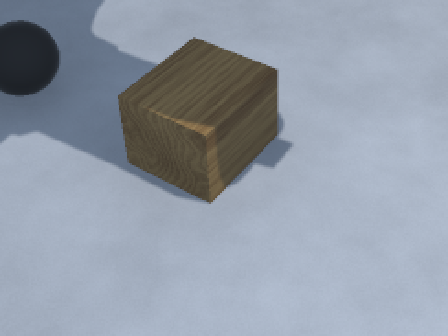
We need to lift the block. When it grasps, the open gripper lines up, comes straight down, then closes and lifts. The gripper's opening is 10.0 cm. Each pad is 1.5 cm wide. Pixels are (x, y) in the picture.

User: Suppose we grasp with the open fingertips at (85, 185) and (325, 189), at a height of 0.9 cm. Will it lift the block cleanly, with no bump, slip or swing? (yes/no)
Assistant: no
